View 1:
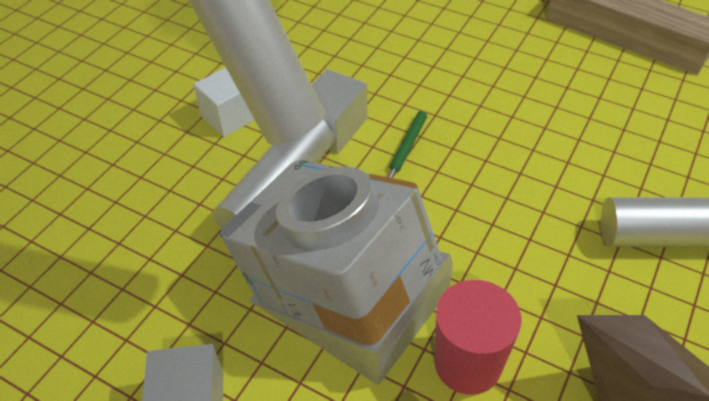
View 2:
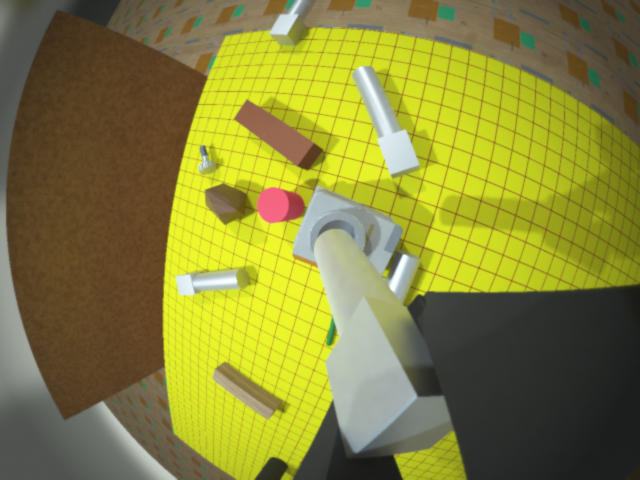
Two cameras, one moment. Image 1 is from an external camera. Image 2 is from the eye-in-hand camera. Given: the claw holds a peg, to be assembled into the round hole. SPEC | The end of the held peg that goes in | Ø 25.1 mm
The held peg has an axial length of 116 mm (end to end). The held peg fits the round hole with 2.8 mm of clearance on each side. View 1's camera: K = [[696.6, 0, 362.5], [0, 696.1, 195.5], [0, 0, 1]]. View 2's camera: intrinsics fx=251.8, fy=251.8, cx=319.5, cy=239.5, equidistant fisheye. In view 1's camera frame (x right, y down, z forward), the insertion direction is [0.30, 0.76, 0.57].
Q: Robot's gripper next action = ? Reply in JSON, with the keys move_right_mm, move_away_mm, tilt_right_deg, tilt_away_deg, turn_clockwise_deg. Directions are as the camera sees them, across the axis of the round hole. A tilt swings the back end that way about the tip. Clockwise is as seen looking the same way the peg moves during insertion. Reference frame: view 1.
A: {"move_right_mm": -1.5, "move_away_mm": 6.2, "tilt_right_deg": 4, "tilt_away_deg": -9, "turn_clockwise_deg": 0}
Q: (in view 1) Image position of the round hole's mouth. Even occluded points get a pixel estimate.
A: (322, 197)
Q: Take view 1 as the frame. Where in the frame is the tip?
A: (295, 126)
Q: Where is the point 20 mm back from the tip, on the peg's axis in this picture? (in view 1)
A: (271, 80)
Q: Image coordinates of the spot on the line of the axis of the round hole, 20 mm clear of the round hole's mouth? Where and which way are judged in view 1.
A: (306, 159)
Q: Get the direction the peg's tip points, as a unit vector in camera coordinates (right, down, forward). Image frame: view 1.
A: [0.40, 0.80, 0.44]
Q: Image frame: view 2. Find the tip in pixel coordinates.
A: (334, 248)
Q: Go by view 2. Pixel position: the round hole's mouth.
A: (337, 240)
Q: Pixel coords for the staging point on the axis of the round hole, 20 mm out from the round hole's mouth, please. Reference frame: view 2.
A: (339, 247)
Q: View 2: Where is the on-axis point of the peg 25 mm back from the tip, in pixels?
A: (343, 266)
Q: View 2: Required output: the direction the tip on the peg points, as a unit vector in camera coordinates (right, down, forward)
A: [-0.13, -0.33, 0.93]
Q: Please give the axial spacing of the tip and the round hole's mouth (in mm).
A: 39.1
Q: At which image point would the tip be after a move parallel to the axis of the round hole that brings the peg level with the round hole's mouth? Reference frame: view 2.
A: (331, 234)
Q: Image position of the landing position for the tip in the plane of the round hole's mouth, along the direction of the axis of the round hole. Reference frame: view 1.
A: (329, 203)
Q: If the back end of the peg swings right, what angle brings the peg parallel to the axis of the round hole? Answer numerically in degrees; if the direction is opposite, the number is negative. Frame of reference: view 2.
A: -8
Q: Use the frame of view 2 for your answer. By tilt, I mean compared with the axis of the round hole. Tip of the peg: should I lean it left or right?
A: Right.
